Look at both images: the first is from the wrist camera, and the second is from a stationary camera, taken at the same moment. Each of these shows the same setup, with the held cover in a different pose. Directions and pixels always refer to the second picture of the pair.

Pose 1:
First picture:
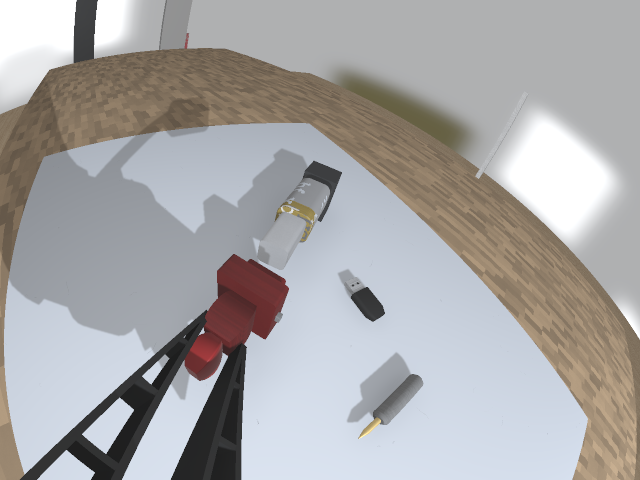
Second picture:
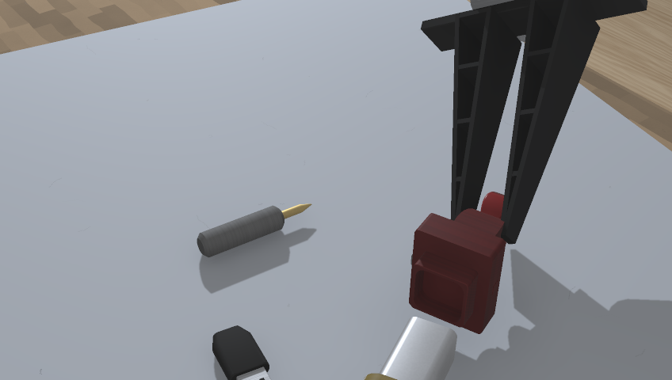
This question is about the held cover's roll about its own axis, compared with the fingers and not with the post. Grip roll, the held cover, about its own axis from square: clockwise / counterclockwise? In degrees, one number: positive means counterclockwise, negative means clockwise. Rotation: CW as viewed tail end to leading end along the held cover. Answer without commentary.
+27

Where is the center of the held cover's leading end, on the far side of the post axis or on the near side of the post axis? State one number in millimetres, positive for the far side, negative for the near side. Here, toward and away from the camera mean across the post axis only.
-0.8

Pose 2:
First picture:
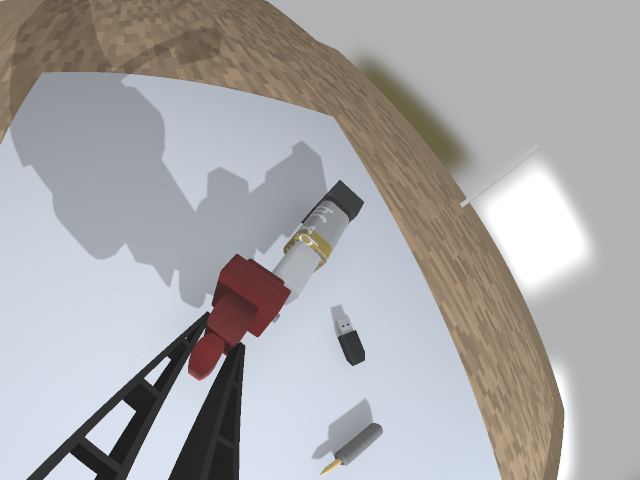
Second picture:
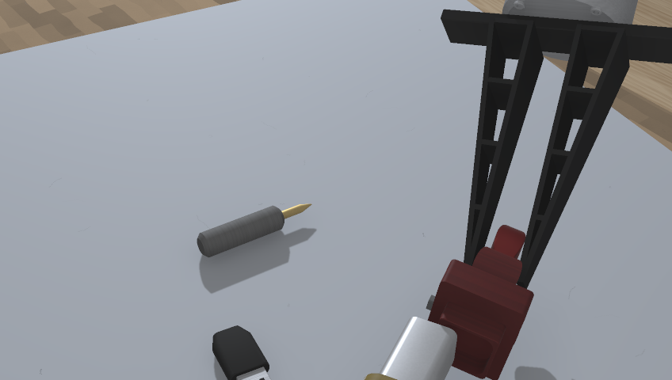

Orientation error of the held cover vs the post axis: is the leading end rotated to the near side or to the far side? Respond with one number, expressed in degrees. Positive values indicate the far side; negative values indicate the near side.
+1

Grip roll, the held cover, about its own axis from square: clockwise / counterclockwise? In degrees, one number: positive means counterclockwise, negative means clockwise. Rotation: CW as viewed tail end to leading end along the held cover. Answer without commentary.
+18

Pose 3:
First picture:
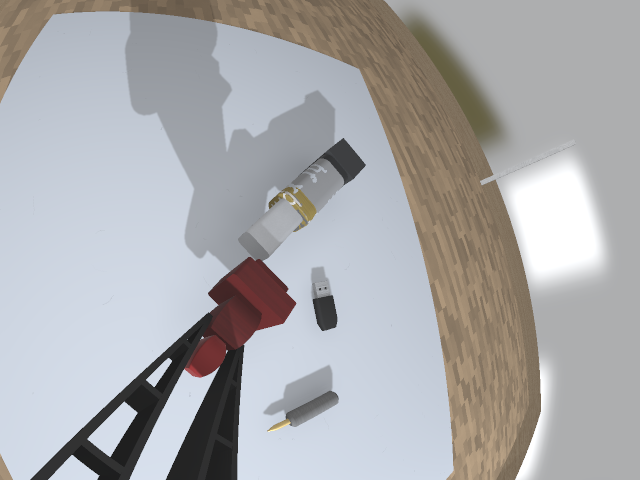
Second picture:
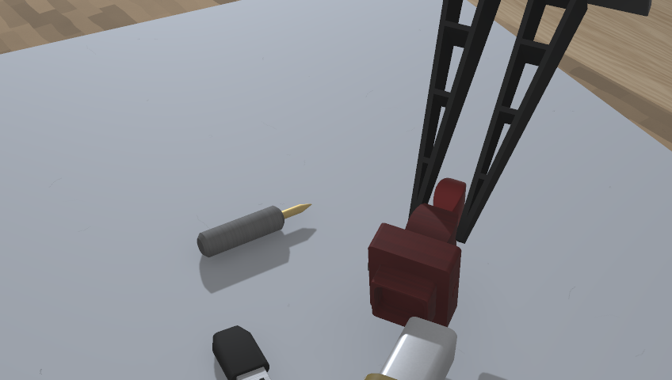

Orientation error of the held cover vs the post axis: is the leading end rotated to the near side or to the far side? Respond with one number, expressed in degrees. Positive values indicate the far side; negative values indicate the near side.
+11

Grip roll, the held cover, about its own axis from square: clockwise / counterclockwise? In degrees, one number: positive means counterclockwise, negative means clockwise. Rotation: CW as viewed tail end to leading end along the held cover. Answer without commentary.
+1

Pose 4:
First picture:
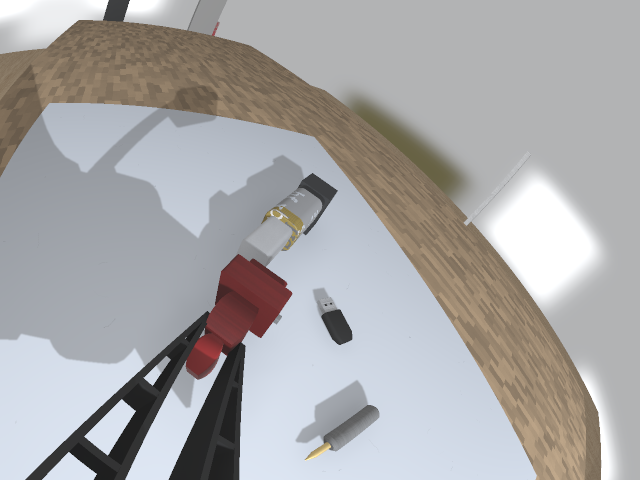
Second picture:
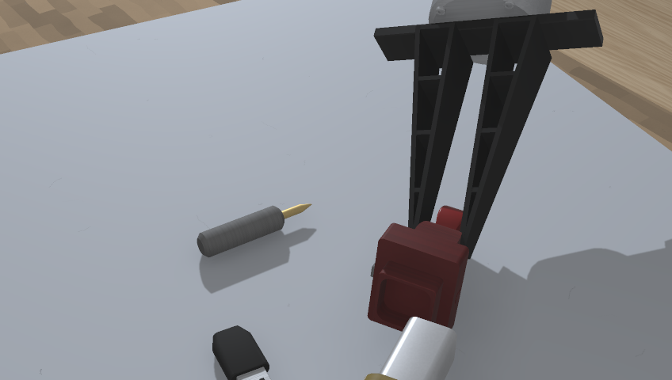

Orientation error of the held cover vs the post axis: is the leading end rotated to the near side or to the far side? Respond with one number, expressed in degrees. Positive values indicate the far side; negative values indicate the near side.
-8

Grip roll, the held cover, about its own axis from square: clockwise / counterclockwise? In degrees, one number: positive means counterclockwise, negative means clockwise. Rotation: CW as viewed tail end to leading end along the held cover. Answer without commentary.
+19
